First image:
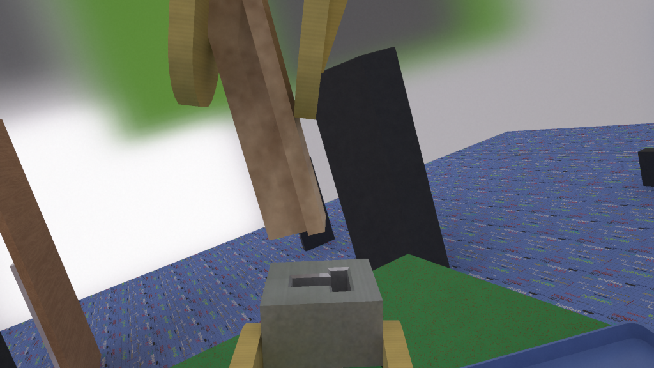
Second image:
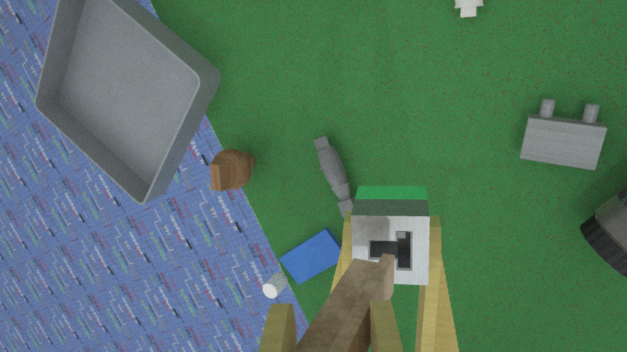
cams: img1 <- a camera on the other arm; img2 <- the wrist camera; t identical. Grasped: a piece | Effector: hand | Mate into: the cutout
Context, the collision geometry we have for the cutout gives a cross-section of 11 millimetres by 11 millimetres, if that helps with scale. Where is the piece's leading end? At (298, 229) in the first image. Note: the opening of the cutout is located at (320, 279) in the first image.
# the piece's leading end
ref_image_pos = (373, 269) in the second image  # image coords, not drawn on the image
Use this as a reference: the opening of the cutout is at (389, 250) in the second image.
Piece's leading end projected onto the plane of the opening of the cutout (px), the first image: (300, 280)
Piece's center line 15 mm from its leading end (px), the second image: (355, 303)
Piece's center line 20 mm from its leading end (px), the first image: (268, 124)
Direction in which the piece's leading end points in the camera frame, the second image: [0.40, -0.32, 0.86]
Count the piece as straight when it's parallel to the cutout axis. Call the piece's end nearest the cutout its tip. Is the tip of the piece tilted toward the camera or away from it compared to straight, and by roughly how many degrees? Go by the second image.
Toward the camera, 2°
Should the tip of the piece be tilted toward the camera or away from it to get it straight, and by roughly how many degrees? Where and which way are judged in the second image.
Away from the camera, 2°
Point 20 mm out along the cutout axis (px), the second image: (387, 292)
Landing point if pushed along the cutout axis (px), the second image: (375, 250)
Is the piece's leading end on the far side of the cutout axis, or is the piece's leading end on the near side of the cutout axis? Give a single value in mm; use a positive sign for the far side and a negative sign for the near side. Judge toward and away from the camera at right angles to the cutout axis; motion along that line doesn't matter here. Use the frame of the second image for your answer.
1
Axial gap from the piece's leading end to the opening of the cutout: 10 mm
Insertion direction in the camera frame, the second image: [0.18, -0.32, 0.93]
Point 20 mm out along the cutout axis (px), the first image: (316, 175)
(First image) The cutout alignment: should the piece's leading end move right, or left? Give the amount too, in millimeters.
4 mm right
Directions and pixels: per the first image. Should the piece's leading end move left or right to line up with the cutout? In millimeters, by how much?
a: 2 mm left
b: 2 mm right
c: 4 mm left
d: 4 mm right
d
